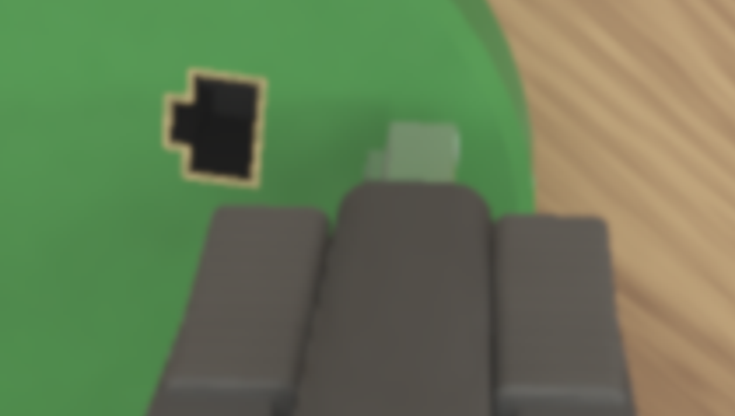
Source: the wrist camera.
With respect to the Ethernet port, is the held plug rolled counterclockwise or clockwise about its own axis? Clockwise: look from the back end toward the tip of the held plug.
counterclockwise

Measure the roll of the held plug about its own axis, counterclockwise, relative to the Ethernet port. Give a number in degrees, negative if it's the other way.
7

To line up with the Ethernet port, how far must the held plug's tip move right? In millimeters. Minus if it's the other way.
-21.1

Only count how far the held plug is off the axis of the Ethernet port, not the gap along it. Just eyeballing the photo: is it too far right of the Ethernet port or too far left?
It's too far right.
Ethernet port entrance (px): [223, 128]
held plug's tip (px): [423, 172]
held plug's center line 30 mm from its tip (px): [404, 340]
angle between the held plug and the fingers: 7°
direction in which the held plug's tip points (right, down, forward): [-0.03, -0.46, 0.89]
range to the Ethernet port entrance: 15.6 cm
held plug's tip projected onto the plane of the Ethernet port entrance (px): [426, 145]
